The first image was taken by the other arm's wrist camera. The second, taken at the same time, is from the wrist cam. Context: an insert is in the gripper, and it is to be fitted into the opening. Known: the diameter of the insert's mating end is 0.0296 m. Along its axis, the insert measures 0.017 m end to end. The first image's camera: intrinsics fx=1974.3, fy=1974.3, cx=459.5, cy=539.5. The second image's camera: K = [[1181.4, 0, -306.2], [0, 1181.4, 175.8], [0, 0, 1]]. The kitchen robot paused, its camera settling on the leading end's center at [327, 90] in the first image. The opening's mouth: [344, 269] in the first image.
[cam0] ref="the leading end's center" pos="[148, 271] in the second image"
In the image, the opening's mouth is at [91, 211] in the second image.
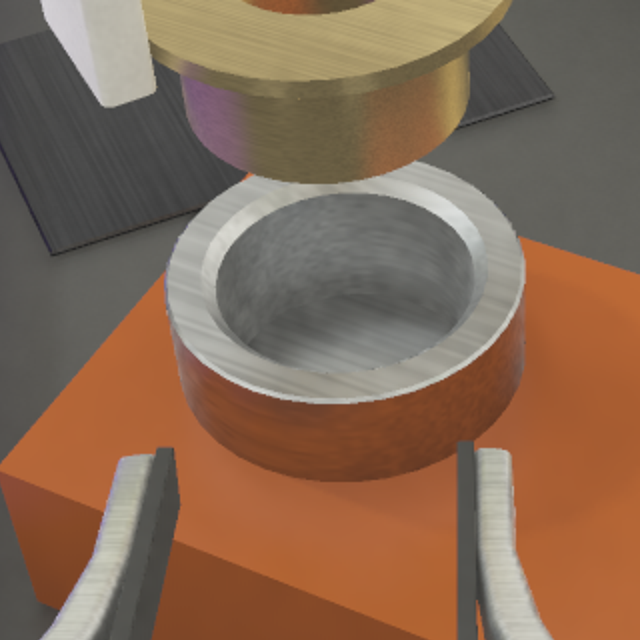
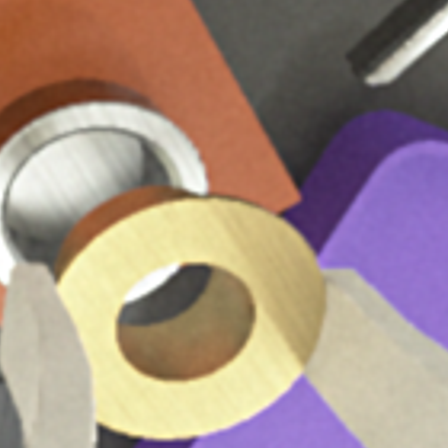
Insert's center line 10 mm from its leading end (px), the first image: [319, 9]
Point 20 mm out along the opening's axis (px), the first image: [330, 131]
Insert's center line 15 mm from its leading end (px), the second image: [181, 318]
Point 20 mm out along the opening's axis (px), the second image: [126, 262]
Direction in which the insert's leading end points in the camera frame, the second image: [0.03, -0.39, 0.92]
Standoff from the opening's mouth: 27.3 mm
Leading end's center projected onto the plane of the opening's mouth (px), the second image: [97, 200]
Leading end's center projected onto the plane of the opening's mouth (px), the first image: [346, 283]
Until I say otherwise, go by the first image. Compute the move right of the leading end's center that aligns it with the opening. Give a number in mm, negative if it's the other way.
-0.1
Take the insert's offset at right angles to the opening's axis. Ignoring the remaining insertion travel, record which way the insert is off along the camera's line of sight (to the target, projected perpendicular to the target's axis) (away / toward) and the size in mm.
Toward, 2.4 mm
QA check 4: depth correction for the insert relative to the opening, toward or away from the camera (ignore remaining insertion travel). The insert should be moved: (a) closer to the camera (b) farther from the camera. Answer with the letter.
b
